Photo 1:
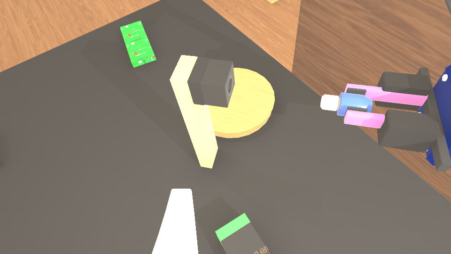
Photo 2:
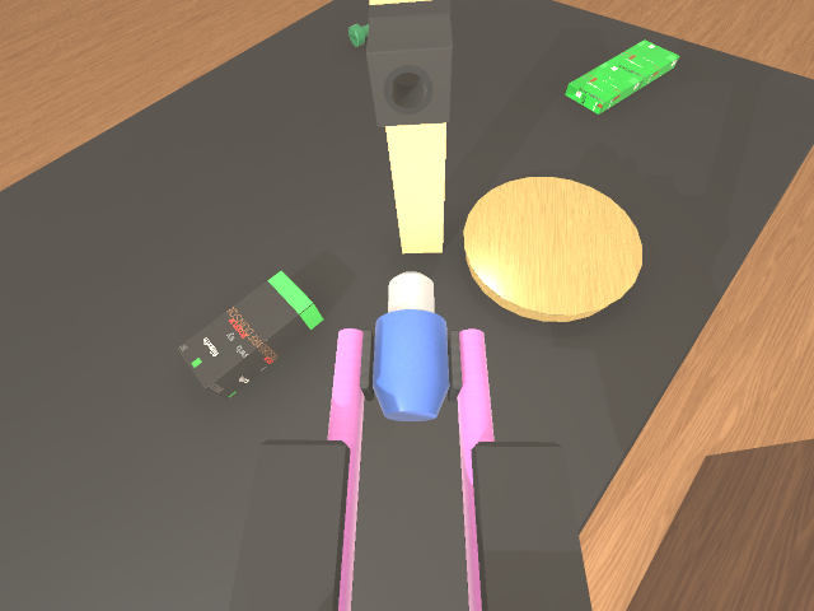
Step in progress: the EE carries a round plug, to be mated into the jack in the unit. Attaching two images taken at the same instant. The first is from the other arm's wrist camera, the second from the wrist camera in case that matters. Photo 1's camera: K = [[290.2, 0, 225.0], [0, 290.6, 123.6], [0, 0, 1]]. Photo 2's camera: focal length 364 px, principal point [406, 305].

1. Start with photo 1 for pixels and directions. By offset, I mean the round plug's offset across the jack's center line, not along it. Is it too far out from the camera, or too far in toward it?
Too far out from the camera, 5.8 mm.
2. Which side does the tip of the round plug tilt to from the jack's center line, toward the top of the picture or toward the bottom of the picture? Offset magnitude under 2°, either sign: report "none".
none
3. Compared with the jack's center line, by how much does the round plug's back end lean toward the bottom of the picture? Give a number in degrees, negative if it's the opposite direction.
0
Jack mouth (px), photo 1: [230, 85]
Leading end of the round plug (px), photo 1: [321, 101]
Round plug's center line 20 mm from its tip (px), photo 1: [347, 104]
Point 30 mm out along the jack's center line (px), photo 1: [265, 90]
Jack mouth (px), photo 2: [408, 91]
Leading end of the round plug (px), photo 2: [411, 280]
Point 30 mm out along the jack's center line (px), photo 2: [407, 147]
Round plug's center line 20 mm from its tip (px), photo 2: [411, 347]
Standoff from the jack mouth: 75.9 mm
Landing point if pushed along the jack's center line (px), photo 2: [411, 108]
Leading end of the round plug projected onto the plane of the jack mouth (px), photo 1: [230, 90]
